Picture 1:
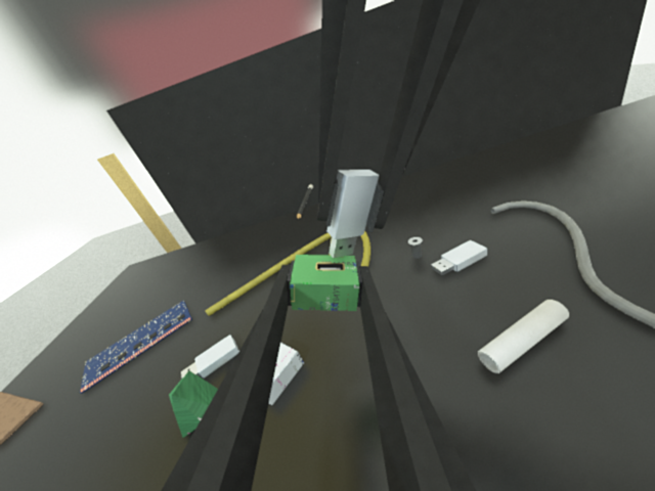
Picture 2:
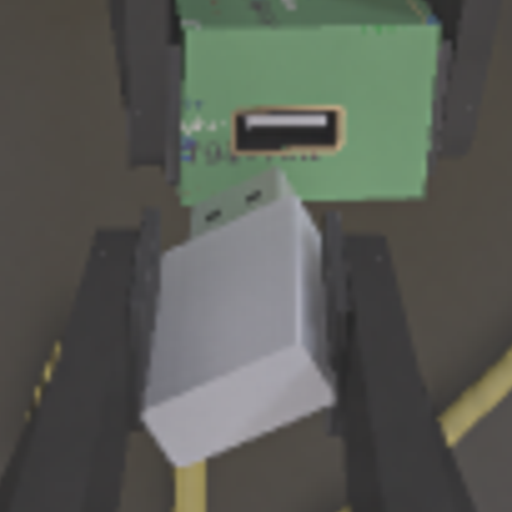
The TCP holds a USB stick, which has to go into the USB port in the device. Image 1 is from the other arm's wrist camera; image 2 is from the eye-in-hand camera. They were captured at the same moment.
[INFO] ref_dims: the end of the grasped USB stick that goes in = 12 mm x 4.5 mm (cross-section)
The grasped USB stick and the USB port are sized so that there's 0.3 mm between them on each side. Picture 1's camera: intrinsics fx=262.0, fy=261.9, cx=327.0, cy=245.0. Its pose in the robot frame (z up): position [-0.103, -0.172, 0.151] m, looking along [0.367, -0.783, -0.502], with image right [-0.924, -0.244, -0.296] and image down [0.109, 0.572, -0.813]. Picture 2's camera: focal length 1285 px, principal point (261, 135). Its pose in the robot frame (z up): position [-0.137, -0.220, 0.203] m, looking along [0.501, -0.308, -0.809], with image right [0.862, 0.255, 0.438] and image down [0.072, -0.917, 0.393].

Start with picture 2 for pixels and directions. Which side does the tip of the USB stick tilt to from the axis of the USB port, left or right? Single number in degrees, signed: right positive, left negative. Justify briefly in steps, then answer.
Tip at (243, 199)
30 mm back along its center line: (239, 335)
If it were straight, that would be at (278, 340)
The difference has a component of 35.3 px left
At about 9.93 px/mm, that's 35.3 / 9.93 = 3.6 mm
Its back end leans asin(3.6 / 30) = 7° that way, so its tip points right
Answer: 7
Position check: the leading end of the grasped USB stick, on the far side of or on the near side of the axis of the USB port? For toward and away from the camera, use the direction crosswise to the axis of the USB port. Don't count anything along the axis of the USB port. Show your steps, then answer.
Picture 2: tip at (243, 199), USB port at (287, 130)
Picture 1: tip at (341, 253), USB port at (330, 266)
Let g be the gap along the axis, d the offset away from picture 2's camera, and s the offset to the right in picture 2
s ≈ -7.5 mm
In picture 2 it looks 6.2 mm out along the axis: 0.45 g + 0.89 d + 0.05 s = 6.2
In picture 1 it looks 6.6 mm out along the axis: 0.81 g + 0.56 d - 0.18 s = 6.6
Solving: g = 2.1 mm, d = 6.3 mm
Answer: far side
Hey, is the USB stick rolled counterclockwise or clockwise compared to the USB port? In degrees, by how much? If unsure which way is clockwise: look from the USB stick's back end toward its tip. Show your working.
Across its tip, its midline runs from (200, 219) to (287, 178)
Matched to the USB port, that would run from (194, 198) to (292, 200)
So it's rolled about 29° counterclockwise
Answer: 29° counterclockwise
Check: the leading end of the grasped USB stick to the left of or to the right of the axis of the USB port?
left
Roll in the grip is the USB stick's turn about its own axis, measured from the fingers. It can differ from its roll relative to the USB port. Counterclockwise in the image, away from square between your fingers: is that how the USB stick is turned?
Yes
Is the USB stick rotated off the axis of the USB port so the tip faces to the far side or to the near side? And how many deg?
4° to the far side
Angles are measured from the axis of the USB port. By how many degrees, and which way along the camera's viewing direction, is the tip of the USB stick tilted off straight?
4° away from the camera
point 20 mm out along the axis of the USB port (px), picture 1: (331, 230)
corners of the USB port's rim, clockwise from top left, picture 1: (317, 263), (343, 263), (343, 269), (317, 269)
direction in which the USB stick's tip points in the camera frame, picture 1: [-0.15, 0.83, 0.53]
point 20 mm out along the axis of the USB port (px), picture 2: (315, 210)
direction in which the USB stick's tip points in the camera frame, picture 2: [0.00, -0.41, 0.91]
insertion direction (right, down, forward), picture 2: [-0.13, -0.43, 0.89]
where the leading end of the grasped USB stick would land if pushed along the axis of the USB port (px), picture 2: (241, 191)
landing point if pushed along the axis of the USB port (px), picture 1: (340, 257)
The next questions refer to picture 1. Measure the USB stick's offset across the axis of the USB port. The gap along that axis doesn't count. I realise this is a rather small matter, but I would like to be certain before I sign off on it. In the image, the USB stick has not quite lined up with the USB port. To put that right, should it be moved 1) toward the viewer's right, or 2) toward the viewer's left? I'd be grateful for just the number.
2
